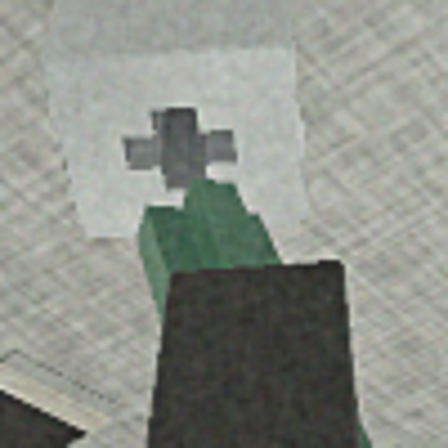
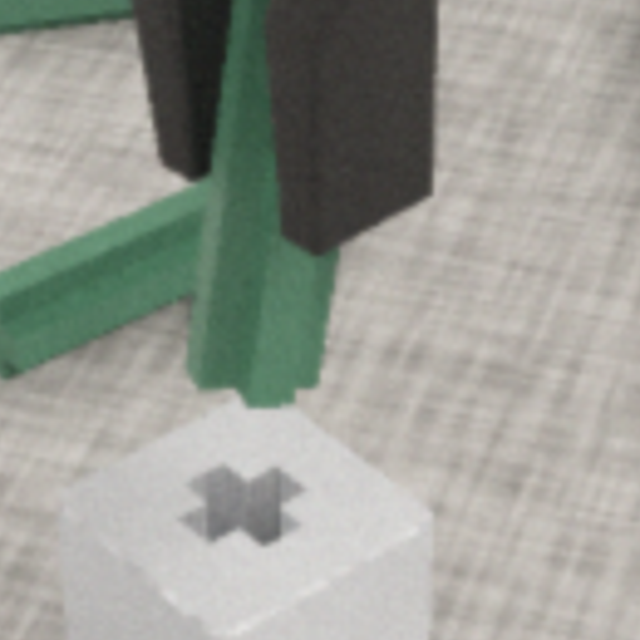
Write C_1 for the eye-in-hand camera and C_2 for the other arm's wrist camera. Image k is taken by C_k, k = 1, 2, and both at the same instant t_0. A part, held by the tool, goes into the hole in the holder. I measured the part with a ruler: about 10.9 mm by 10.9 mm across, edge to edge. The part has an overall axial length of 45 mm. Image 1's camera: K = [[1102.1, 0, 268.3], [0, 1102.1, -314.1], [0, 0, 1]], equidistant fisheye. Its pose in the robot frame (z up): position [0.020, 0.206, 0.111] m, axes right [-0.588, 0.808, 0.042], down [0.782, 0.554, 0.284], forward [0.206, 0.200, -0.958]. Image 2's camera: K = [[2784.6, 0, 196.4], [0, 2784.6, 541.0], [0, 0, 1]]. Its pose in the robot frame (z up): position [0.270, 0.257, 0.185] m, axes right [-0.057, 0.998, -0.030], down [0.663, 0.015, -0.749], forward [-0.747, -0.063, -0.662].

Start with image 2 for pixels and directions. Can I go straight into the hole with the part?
Not yet. Swing the part's tail end 9 degrees to the left and 12 degrees nearer to the camera, pivoting on its tip. Twist it 23 degrees anticlockwise, as seen from its tail end. Shift the part 1.0 mm to the left and 2.1 mm nearer to the camera. Then push it straight in.

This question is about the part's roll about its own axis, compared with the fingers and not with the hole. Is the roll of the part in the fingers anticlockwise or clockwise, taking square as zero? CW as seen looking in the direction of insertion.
clockwise

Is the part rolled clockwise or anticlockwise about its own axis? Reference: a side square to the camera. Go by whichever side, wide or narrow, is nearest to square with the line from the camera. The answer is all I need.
anticlockwise
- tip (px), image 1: [197, 226]
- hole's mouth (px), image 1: [180, 150]
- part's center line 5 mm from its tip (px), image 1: [210, 260]
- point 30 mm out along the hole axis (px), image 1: [172, 382]
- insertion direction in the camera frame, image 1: [-0.04, -0.28, 0.96]
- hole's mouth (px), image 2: [243, 504]
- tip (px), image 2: [251, 378]
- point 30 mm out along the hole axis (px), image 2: [235, 224]
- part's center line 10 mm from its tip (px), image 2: [266, 272]
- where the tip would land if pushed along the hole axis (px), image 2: [253, 488]
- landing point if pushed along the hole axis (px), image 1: [198, 141]

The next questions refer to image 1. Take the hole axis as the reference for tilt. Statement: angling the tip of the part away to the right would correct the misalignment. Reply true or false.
true

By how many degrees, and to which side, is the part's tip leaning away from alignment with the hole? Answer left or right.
13 degrees, left

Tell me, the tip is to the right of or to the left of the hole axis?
right
